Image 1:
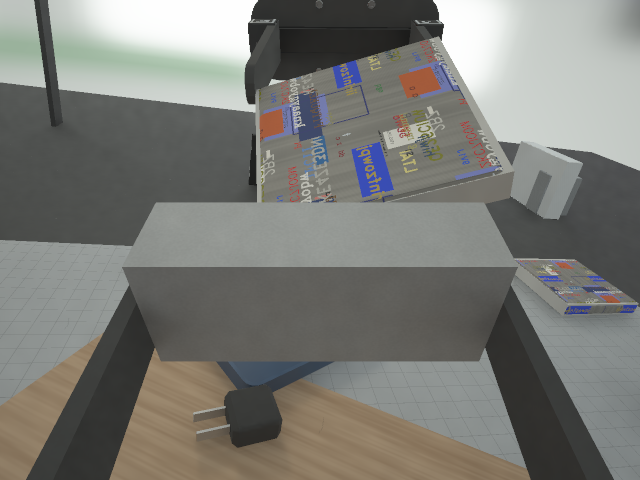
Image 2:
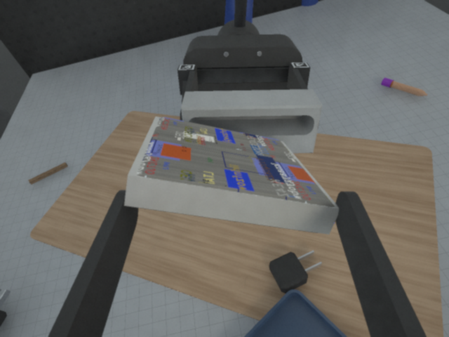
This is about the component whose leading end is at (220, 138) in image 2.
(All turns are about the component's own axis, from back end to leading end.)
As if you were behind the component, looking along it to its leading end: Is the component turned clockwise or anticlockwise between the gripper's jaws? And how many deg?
13.7 degrees clockwise
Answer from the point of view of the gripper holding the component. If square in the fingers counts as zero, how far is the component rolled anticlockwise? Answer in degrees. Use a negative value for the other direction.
-13.7
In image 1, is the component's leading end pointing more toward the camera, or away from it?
Toward
